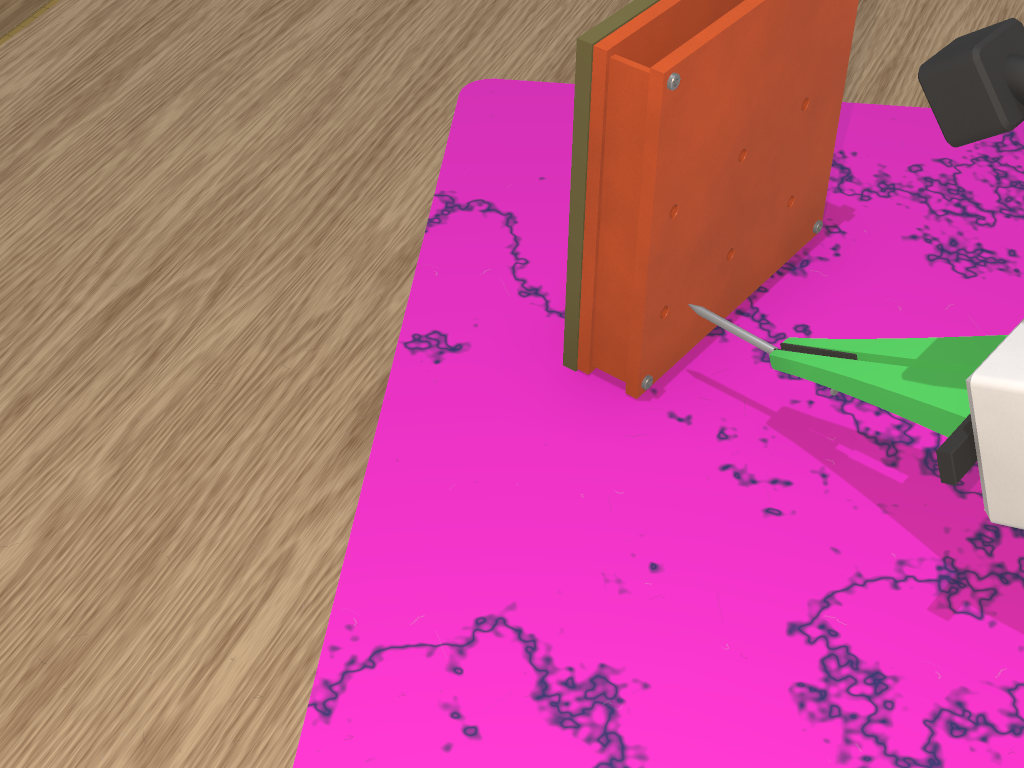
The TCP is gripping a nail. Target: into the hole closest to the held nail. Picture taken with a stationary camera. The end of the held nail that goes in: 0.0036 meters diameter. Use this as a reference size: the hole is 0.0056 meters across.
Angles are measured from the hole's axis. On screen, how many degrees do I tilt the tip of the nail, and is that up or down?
4°, down

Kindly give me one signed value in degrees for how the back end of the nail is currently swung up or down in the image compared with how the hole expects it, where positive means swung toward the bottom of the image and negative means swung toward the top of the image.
+4°

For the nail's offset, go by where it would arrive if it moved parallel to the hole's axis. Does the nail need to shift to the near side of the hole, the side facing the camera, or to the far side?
near

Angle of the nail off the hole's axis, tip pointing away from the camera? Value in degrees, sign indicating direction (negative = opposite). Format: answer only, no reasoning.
-1

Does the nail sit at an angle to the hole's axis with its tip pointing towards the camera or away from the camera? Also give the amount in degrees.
1 degree towards
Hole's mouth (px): x=664, y=312
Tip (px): x=688, y=304
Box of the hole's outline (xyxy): [660, 306, 668, 319]
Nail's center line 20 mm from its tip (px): x=730, y=327
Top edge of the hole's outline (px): x=667, y=306
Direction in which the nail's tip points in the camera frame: [-0.77, -0.47, 0.43]
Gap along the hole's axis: 4 mm
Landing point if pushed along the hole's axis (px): x=680, y=300
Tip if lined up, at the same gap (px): x=672, y=316
